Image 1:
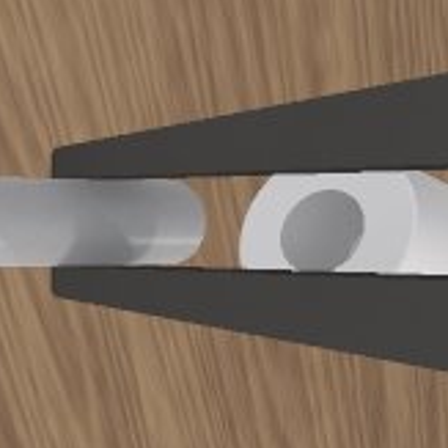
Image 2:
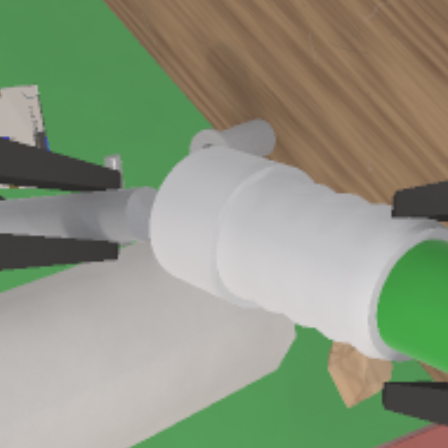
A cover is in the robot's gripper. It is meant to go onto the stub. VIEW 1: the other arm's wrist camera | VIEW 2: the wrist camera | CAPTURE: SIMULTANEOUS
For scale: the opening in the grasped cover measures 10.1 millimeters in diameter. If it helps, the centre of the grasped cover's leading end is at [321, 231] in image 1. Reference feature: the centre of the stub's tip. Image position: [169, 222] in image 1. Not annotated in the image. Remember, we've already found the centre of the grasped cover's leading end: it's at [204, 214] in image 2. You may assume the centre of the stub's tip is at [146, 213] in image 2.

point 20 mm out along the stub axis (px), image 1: [290, 222]
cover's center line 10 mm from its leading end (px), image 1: [376, 255]
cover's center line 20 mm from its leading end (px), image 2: [296, 248]
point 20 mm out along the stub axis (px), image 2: [229, 208]
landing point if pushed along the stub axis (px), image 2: [126, 218]
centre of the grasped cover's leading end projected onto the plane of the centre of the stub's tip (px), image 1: [203, 231]
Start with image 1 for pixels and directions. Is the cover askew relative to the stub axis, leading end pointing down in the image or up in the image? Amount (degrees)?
16° up
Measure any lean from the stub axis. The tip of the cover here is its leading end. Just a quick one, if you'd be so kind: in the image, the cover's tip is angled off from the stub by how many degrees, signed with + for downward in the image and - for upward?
-16°
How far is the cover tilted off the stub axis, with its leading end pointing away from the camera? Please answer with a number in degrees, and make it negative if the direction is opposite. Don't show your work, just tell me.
1
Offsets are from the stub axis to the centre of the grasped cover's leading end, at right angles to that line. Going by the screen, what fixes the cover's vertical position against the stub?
Bring it higher
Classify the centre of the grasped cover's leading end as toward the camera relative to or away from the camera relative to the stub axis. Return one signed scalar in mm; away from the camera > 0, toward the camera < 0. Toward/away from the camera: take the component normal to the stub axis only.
-4
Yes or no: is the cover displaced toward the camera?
Yes
